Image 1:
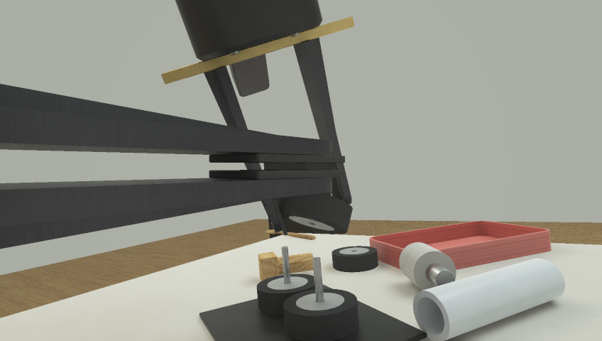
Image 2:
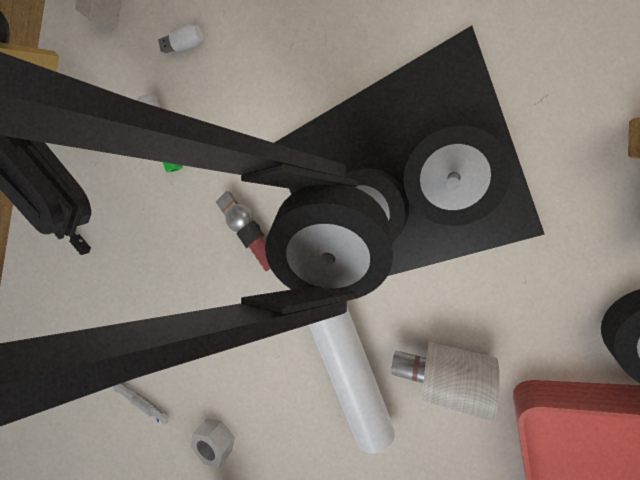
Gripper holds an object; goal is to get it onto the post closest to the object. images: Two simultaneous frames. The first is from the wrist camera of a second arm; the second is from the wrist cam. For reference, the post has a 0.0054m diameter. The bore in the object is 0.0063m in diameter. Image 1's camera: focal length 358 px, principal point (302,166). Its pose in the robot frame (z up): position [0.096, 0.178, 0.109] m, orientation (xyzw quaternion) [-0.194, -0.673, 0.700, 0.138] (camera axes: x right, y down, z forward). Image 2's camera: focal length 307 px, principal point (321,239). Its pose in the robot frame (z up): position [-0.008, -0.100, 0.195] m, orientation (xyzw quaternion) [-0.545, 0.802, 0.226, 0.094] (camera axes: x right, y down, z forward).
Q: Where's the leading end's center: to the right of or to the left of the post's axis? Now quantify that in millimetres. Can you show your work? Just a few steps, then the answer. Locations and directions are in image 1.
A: Leading end at (311,223), post at (316,258)
Gap along the axis ≈ 23.5 mm
Pushed straight on, it lands at (314,257)
Its miss has a component of 2.0 px left
Scale that way ≈ 1.45 px/mm
Offset = 2.0 / 1.45 = 1.4 mm
Answer: Left, 1.4 mm
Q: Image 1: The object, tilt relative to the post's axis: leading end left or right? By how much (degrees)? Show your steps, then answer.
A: Leading end at (311,223)
10 mm back along its center line: (315,209)
If it were straight, that would be at (310,209)
The difference has a component of 4.9 px right
At about 1.43 px/mm, that's 4.9 / 1.43 = 3.4 mm
Its rear end leans asin(3.4 / 10) = 20° that way, so its leading end points left
Answer: Left, 20°
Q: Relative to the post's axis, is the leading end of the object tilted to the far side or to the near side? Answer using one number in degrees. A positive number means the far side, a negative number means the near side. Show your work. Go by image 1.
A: If it were straight, the object would be seen about 82° from end-on
It's seen about 99° from end-on
Its rear end leans 99 - 82 = 17° to the far side, so its leading end points to the near side
Answer: -17
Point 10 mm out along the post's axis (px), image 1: (315,243)
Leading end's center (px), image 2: (331,233)
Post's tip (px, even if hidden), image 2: (345,224)
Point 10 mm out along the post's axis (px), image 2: (338,228)
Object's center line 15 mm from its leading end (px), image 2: (328,255)
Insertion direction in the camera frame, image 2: [0.40, -0.26, 0.88]
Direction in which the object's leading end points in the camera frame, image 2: [0.12, -0.60, 0.79]
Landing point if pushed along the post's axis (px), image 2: (348,222)
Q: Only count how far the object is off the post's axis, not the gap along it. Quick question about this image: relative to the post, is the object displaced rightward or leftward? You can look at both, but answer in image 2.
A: It's displaced rightward.
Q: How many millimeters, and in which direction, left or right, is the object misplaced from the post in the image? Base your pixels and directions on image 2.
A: 1.8 mm, right
